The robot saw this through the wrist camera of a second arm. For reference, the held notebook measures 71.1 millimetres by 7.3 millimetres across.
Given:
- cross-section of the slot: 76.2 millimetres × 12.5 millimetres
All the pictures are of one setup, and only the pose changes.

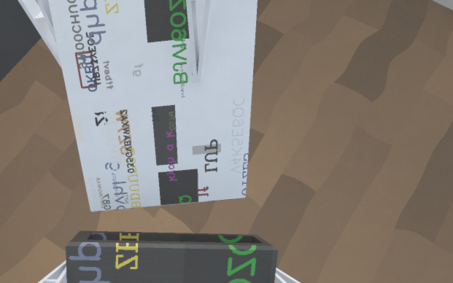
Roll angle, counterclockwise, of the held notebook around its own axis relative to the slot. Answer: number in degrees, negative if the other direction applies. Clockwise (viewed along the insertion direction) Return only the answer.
-0.8

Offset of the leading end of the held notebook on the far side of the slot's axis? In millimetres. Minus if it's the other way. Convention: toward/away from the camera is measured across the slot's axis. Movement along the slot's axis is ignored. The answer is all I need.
8.0

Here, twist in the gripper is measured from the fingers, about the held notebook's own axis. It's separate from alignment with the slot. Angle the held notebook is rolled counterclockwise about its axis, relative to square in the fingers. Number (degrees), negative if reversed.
19.6

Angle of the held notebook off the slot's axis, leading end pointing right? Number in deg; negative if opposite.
5.5

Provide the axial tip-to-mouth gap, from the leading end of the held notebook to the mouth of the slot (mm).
14.9

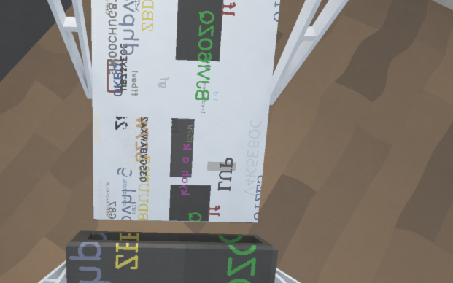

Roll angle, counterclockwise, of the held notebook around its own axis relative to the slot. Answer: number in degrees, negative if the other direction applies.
0.0

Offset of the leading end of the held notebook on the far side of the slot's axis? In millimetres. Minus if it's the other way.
0.0

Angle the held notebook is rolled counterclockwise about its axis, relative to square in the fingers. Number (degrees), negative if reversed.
0.0

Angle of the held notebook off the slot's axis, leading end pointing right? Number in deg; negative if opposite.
0.0

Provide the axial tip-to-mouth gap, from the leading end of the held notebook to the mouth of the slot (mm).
8.2

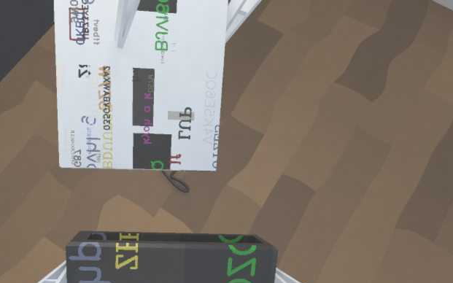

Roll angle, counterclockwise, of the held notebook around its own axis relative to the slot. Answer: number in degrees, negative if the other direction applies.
3.6

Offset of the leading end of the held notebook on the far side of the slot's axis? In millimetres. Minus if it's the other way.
9.9

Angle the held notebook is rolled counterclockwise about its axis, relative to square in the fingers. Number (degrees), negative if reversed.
-25.9

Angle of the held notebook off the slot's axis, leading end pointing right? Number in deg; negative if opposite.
0.0

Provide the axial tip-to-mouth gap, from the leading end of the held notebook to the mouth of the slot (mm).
29.7

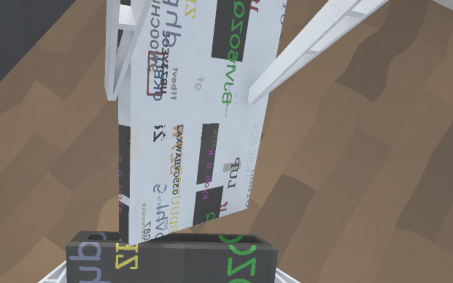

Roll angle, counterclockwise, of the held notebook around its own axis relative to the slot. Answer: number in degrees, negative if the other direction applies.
35.9

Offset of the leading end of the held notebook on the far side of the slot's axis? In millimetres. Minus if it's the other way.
1.6

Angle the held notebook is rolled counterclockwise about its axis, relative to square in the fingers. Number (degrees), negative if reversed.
12.2

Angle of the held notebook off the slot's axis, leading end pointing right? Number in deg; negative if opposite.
-2.3

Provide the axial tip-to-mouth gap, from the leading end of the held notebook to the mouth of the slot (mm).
7.2

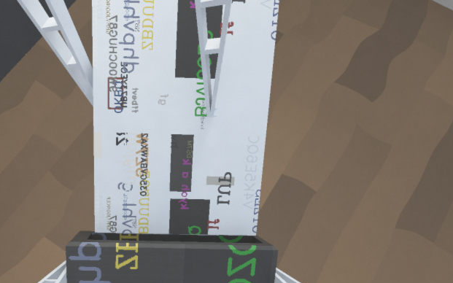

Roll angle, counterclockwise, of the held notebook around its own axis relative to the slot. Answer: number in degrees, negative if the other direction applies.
0.0

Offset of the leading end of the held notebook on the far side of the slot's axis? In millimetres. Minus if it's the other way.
0.9

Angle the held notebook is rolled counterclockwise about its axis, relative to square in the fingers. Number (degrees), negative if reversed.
21.2

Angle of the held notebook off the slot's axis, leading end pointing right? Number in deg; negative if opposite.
0.1

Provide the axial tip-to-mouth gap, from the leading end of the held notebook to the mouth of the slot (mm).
2.1

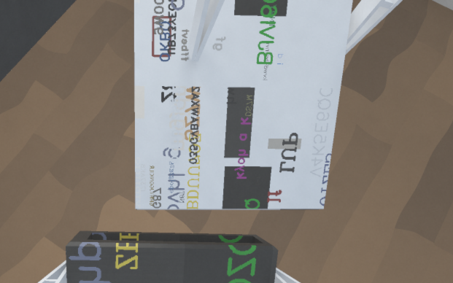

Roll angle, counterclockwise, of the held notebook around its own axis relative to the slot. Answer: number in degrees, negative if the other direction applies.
0.7

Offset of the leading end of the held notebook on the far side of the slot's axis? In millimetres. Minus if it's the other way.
-12.0

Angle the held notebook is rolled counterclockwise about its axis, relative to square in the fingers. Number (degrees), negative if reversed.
-16.6

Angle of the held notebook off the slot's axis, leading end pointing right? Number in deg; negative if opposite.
1.0

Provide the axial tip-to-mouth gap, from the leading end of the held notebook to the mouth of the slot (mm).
16.5

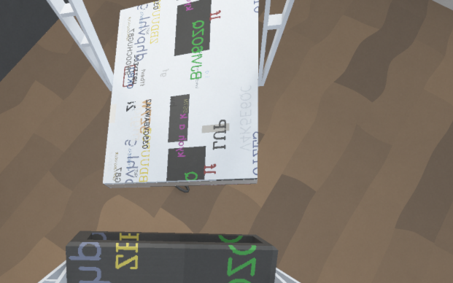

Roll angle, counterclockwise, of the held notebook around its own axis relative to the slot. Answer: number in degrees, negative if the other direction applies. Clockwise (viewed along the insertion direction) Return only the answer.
-21.0

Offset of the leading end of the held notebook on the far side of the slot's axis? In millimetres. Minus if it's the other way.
7.4

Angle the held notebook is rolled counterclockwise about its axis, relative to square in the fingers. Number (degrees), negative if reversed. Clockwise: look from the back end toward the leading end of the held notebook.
-1.4

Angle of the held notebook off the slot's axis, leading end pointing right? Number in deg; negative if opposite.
-0.6

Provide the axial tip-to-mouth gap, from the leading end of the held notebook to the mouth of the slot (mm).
23.6

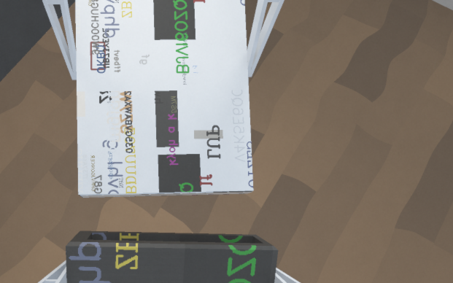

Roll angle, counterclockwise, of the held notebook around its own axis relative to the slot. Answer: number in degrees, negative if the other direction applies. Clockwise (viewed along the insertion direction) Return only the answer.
0.6

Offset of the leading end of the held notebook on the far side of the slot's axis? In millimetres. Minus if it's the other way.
-6.2

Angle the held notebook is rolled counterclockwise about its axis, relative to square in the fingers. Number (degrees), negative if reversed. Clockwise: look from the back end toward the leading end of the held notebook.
0.6

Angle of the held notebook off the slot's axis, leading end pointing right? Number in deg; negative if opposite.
4.2

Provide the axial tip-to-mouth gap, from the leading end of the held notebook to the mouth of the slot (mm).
20.0
